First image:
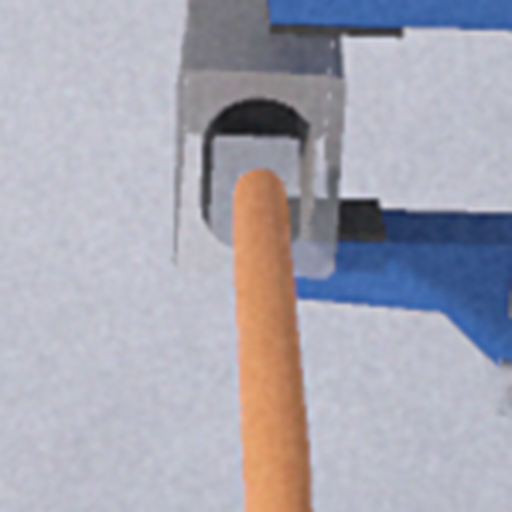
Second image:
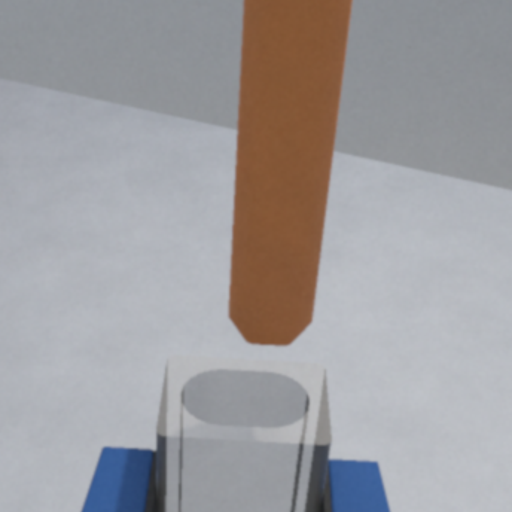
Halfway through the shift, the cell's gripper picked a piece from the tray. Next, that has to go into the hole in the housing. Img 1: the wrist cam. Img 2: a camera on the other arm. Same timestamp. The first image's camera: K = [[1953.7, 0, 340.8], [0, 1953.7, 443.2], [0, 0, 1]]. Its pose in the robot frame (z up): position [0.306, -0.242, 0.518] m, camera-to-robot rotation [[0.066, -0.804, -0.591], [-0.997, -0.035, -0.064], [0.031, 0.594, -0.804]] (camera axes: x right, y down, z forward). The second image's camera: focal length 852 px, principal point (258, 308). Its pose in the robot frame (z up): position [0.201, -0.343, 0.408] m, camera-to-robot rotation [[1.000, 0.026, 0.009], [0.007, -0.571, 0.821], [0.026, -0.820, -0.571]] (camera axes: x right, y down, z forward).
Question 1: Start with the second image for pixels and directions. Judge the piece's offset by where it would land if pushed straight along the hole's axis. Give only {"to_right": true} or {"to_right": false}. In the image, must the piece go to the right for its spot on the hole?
{"to_right": false}

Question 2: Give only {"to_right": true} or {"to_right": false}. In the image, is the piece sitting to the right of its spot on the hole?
{"to_right": true}

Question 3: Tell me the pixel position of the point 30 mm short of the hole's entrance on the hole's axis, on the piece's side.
(259, 221)

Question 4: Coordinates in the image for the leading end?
(268, 338)

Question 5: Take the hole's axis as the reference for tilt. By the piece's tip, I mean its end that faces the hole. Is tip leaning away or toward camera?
away

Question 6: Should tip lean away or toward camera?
toward

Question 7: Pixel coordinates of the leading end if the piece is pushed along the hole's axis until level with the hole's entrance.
(263, 398)

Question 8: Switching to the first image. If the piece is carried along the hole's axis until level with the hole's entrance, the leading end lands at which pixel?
(258, 155)

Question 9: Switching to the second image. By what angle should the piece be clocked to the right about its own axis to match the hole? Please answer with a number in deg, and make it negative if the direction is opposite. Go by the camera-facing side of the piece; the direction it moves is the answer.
0

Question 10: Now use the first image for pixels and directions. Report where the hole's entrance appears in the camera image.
(257, 177)

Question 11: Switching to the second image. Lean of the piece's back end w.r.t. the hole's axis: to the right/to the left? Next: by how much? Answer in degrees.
0°

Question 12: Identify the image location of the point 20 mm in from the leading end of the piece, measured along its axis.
(279, 216)

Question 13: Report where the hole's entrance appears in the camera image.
(245, 397)

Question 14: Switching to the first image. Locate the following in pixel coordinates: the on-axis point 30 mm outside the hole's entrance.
(256, 312)

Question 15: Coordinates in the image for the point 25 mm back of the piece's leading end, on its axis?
(266, 323)

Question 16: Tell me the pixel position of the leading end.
(258, 202)

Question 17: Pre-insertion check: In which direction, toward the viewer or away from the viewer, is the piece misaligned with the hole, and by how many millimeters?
Toward the viewer, 3 mm

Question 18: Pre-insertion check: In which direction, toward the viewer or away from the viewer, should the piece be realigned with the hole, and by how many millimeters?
Away from the viewer, 3 mm
